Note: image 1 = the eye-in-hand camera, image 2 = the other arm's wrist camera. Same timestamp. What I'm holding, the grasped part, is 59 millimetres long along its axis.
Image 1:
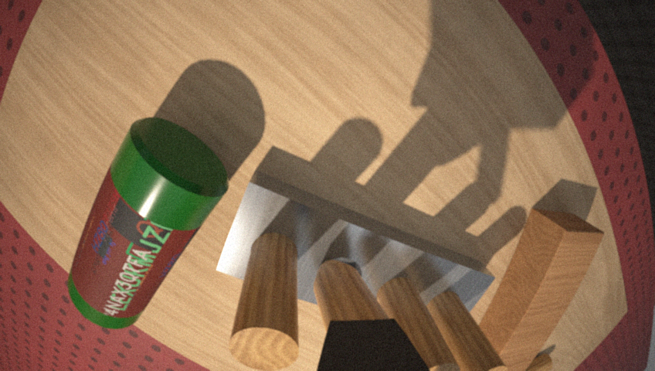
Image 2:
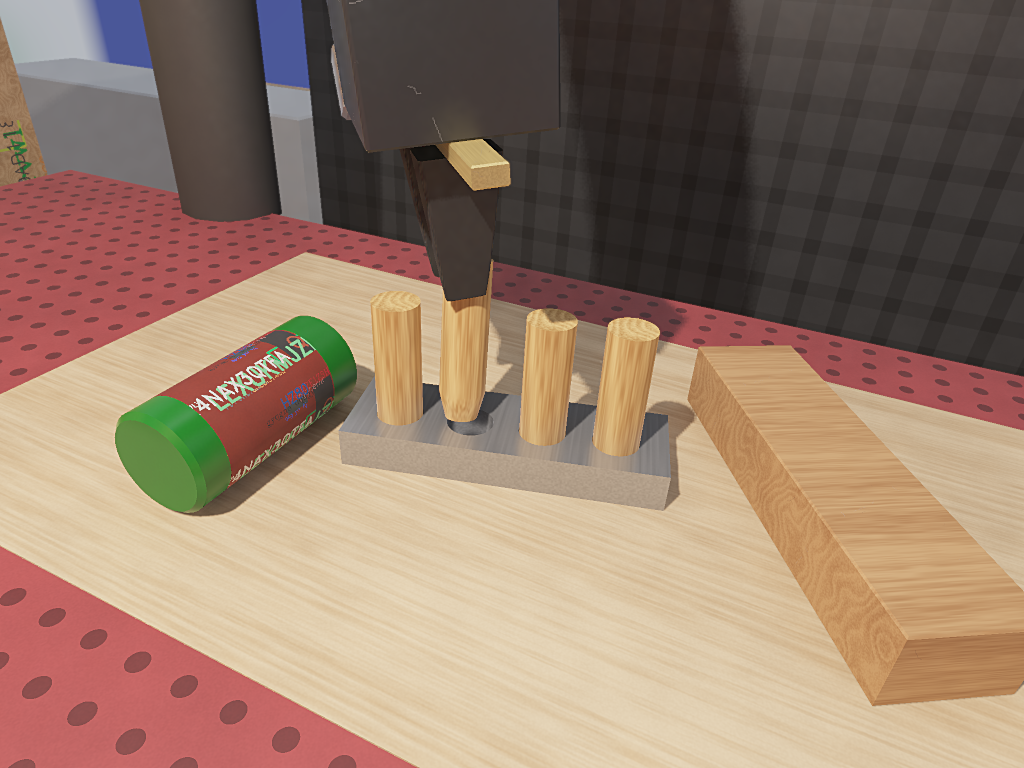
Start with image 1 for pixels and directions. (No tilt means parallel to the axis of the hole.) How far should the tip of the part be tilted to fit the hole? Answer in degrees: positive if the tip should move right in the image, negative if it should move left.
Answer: +6°
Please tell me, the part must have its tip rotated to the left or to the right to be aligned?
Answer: To the right.
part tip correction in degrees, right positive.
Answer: 6
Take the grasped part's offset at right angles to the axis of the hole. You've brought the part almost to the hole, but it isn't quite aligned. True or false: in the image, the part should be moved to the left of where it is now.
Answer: False
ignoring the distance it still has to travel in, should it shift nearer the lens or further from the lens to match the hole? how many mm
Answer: further from the lens, 3.0 mm
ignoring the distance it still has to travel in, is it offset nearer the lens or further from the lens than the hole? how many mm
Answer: nearer the lens, 3.0 mm
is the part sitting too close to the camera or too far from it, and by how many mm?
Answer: too close to the camera, 3.0 mm
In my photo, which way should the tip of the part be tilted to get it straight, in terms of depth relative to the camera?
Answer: Toward the camera
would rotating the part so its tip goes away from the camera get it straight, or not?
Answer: no
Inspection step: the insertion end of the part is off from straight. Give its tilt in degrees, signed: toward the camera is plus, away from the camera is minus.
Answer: -10°
